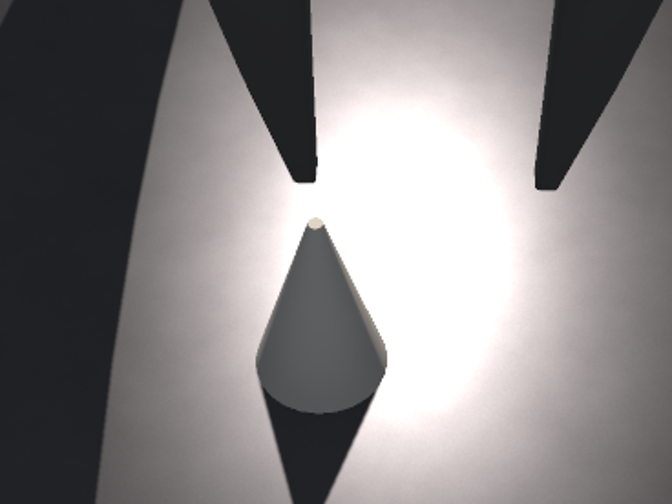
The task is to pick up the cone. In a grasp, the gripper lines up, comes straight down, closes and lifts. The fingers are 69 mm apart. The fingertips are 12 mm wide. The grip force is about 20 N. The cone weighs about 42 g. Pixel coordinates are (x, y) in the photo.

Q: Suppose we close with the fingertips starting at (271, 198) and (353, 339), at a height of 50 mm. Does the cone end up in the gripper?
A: Yes.
